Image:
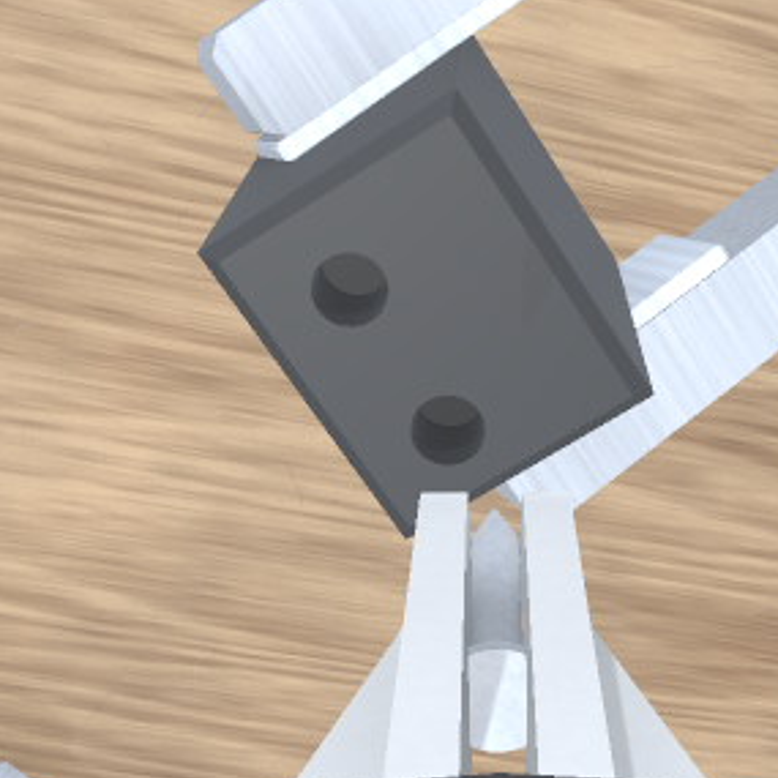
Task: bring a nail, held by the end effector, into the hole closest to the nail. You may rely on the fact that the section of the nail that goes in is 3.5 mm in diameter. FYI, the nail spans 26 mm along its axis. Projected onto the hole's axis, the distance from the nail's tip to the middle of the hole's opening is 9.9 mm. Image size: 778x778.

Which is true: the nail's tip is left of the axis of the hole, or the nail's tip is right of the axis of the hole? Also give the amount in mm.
Right, 4 mm

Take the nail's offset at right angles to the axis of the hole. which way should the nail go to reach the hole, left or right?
left

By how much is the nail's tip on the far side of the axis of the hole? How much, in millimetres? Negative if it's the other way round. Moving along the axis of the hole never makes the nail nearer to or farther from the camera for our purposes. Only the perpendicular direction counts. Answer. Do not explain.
+3

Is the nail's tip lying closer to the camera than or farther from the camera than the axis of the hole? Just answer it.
Farther

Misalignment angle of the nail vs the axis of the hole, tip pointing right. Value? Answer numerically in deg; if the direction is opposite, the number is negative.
0

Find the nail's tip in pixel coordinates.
(494, 511)

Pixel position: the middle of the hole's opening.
(447, 430)

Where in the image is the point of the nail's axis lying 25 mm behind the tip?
(497, 690)

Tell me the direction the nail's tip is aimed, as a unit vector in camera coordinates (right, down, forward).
[-0.01, -0.37, 0.93]

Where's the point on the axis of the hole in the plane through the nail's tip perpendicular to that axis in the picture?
(445, 478)

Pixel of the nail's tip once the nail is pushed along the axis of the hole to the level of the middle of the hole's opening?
(493, 461)

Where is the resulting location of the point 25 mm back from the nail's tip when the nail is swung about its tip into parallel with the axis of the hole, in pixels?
(496, 679)
